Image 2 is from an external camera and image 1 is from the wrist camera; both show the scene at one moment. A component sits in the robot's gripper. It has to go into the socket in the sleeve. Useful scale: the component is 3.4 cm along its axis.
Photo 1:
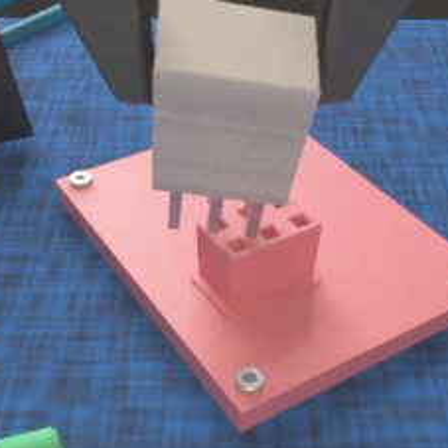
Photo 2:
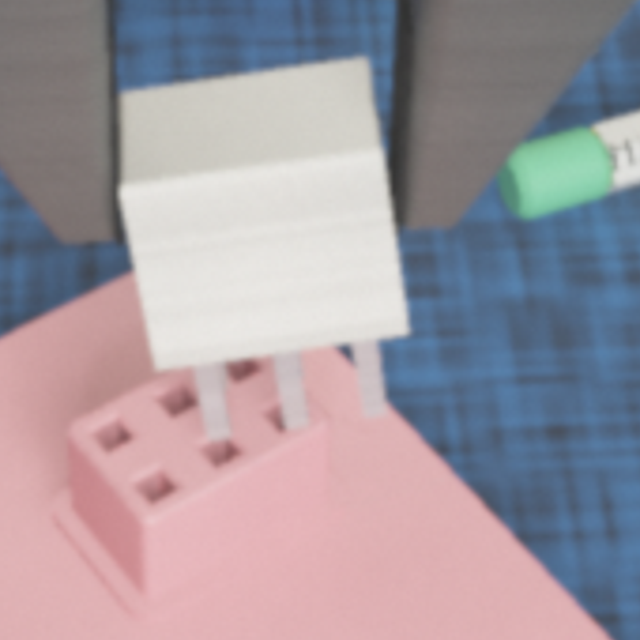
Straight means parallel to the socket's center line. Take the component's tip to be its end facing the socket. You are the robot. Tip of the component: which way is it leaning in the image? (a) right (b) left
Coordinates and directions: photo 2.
a

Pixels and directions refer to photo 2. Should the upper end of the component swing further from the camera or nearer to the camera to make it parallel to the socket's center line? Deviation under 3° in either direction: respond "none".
Nearer

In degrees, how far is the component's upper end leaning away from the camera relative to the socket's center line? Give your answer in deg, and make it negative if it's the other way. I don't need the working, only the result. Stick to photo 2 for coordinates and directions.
12

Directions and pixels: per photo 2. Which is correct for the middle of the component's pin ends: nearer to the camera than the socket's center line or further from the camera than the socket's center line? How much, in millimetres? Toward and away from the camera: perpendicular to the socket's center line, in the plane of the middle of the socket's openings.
Further, 1.4 mm

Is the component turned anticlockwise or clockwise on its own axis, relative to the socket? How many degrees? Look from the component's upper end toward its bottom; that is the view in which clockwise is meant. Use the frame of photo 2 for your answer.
Clockwise, 32°
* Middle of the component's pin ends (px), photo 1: x=212, y=213
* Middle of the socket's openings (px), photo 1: x=259, y=222
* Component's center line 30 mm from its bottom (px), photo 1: x=234, y=69
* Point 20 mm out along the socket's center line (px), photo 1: x=265, y=123
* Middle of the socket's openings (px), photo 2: x=199, y=422
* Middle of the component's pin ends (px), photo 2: x=294, y=396
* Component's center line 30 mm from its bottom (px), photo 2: x=253, y=156
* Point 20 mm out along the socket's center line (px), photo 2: x=197, y=293
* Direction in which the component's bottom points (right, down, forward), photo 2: [0.13, 0.84, 0.52]
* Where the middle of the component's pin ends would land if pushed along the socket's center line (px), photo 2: x=294, y=411
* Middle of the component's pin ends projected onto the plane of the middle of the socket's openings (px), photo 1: x=213, y=224

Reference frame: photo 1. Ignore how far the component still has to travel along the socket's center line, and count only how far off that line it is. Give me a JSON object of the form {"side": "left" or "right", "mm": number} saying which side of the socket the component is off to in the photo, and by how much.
{"side": "left", "mm": 9.9}

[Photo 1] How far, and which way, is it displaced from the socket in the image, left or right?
9.9 mm left

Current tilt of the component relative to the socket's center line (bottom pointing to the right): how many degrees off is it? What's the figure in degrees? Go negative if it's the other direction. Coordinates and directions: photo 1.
-8

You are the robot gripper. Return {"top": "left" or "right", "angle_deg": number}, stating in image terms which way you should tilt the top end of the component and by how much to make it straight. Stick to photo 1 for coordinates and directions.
{"top": "left", "angle_deg": 8}
